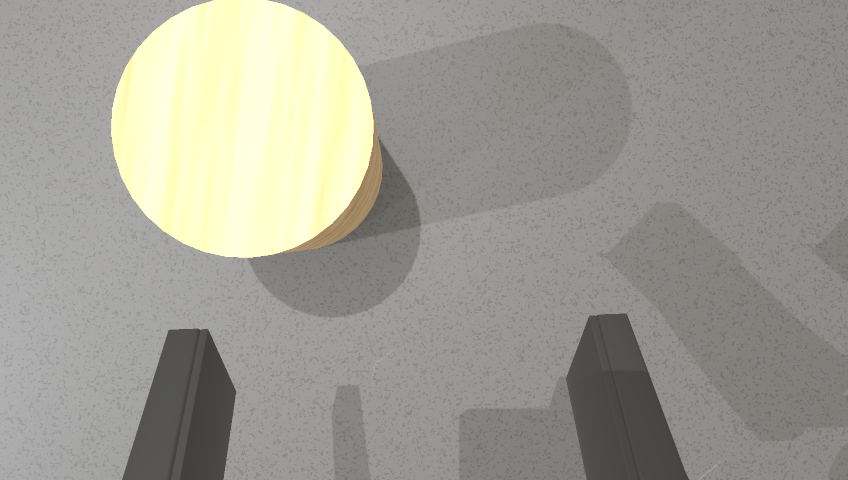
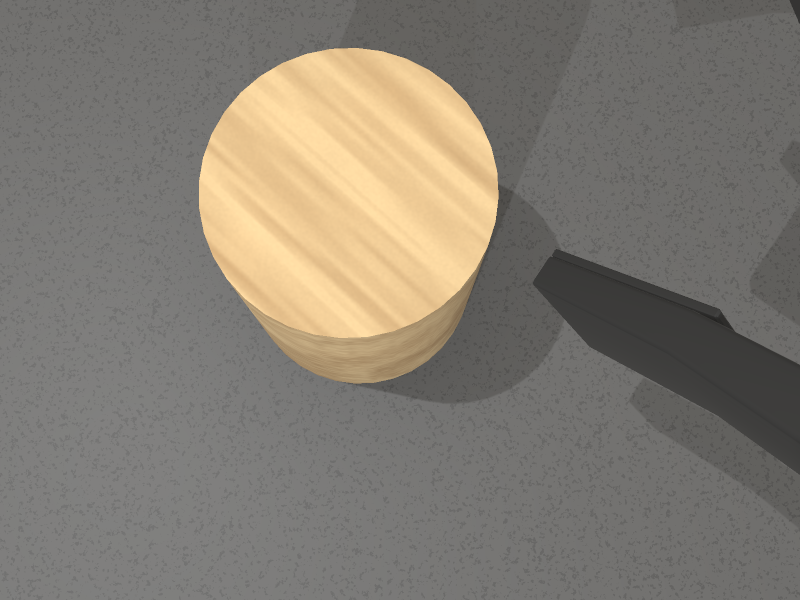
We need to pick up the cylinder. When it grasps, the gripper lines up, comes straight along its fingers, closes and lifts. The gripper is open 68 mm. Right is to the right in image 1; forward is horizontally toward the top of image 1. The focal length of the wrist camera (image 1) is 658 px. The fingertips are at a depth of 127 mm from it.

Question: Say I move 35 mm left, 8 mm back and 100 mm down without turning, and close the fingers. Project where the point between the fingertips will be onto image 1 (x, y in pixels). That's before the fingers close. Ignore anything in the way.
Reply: (297, 327)

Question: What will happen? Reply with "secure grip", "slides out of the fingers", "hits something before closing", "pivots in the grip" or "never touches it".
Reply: never touches it

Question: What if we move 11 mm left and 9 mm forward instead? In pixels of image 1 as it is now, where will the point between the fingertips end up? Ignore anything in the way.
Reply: (342, 307)
